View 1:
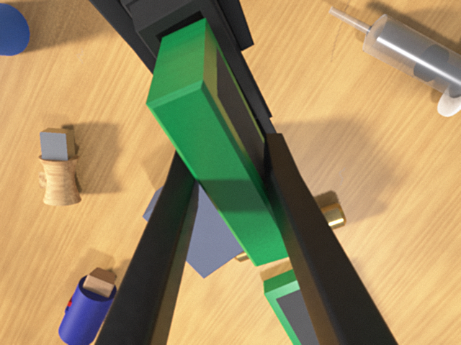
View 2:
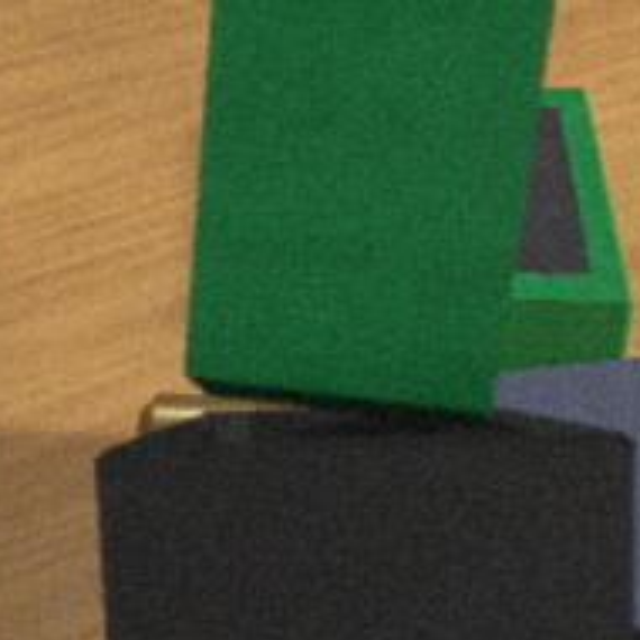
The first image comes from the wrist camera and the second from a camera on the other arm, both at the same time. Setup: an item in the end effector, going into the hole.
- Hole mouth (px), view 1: [222, 96]
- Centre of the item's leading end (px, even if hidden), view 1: [229, 113]
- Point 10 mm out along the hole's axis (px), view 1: [230, 117]
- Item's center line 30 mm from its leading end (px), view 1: [233, 177]
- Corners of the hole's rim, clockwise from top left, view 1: [155, 35], [200, 10], [269, 139], [237, 155]
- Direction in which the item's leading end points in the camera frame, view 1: [-0.05, -0.63, 0.77]
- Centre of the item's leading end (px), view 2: [345, 264]
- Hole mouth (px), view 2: [351, 418]
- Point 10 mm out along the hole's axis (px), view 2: [345, 228]
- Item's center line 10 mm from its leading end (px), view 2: [367, 67]
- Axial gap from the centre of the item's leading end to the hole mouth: 8 mm
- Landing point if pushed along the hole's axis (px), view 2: [350, 418]
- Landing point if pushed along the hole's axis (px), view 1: [222, 96]
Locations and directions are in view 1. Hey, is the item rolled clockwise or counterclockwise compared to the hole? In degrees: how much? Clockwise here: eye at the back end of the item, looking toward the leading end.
Clockwise, 1°
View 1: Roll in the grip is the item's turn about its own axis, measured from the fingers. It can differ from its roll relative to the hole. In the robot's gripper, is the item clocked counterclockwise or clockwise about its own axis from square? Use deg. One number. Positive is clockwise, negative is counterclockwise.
-23
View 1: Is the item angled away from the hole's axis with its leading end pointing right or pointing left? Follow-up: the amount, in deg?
Right, 10°
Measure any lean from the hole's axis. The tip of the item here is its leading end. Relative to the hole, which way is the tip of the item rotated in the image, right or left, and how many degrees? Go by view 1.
Right, 10 degrees
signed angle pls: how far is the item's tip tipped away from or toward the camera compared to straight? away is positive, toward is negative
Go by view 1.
+14°
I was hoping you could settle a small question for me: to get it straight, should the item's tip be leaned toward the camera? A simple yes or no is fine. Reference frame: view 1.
Yes
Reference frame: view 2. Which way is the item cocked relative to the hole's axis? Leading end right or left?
Left
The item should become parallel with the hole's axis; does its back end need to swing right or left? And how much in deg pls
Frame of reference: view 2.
Left, 9°
